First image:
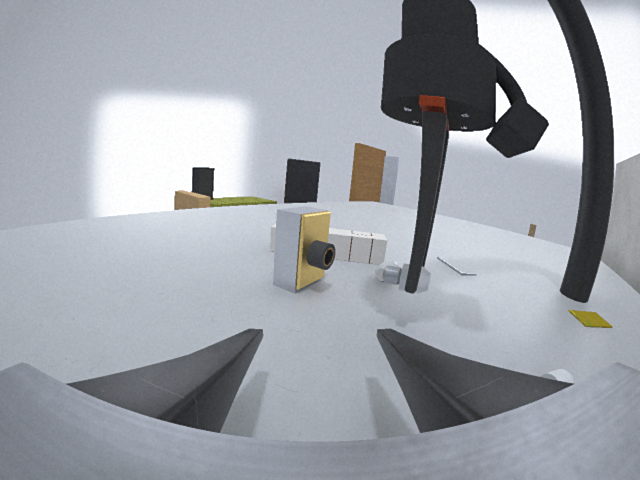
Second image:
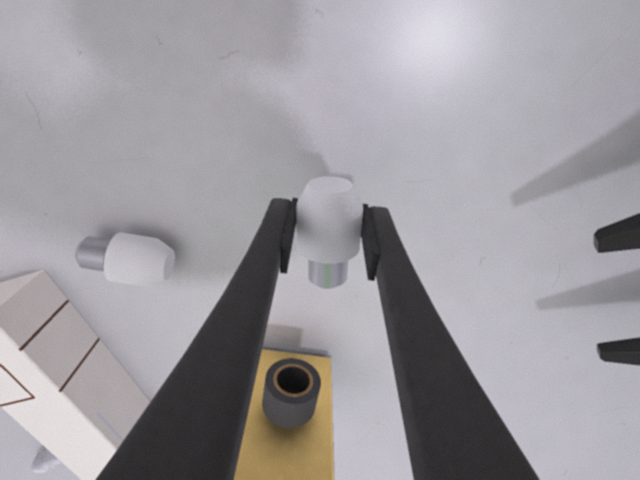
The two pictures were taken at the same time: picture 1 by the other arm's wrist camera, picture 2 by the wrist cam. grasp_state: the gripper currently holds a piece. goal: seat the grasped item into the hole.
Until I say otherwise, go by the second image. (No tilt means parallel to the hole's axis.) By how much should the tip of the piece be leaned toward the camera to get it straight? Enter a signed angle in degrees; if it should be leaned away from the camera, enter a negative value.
3°

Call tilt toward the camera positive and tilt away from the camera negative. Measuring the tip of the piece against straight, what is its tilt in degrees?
-3°

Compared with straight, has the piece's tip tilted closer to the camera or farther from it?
Farther from the camera.

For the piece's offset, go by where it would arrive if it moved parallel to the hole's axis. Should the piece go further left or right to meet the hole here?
left

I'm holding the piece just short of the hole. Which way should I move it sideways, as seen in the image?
Left.

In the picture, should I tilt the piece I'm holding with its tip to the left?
Yes
